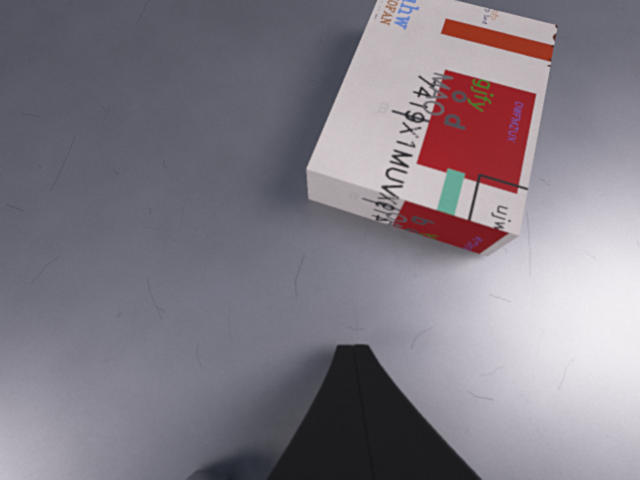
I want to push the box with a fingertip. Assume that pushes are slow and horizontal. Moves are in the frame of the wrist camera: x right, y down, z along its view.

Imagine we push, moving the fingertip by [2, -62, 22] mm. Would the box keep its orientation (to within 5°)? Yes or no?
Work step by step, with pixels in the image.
The push goes from [352, 348] to [351, 165].
In the image, it goes mostly up.
The center of mass is at [433, 112]. Projected to the push's height, it's at [430, 118].
The push's line passes left of the center of mass.
Pushing up, left of the center of mass, turns it clockwise.
Answer: No
